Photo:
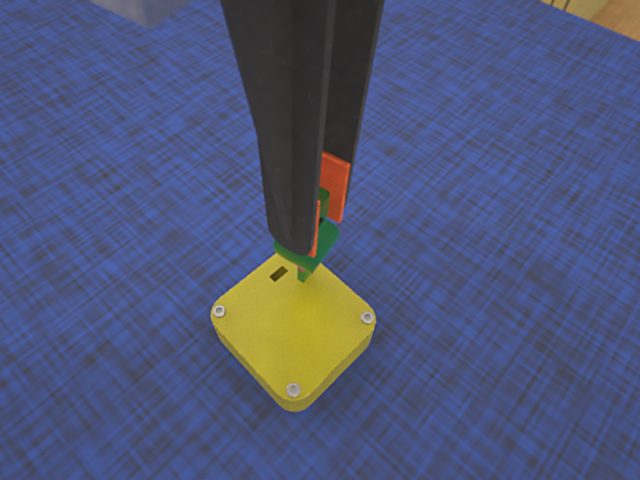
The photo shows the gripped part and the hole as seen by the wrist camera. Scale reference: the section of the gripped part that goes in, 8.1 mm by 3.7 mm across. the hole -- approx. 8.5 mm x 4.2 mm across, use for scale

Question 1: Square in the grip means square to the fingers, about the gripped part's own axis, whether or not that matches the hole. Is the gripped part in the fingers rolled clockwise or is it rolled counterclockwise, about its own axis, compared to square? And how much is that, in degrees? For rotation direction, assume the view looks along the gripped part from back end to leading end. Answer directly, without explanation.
0°
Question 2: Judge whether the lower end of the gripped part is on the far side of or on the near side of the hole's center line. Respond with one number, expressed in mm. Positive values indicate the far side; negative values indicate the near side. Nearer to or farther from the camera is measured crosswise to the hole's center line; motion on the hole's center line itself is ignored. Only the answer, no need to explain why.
-2.0
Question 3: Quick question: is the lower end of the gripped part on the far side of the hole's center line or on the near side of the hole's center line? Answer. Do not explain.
near side
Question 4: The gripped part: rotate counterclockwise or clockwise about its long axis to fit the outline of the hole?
clockwise
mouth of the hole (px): (278, 273)
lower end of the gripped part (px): (305, 275)
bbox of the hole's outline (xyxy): [268, 265, 288, 282]
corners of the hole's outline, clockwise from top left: (268, 276), (282, 265), (288, 271), (274, 282)
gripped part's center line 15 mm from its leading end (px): (305, 258)
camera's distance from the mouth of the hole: 20.6 cm
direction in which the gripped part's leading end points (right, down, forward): [-0.05, 0.54, 0.84]
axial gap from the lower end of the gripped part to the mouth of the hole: 0.8 mm
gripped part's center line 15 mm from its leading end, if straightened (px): (305, 257)
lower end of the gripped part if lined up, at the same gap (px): (278, 272)
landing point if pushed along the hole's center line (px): (305, 275)
